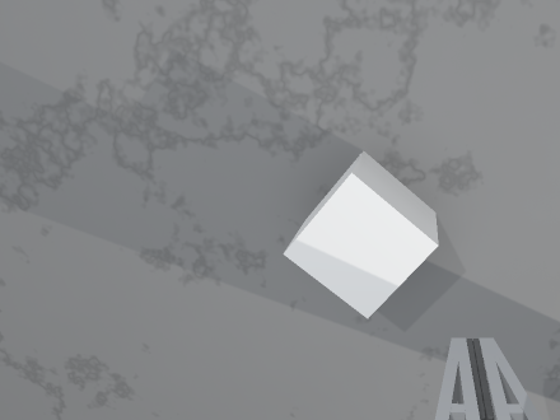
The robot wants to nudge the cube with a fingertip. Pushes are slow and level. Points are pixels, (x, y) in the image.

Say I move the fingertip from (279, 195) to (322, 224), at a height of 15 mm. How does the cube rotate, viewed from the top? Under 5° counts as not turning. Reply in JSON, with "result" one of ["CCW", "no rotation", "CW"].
{"result": "CCW"}
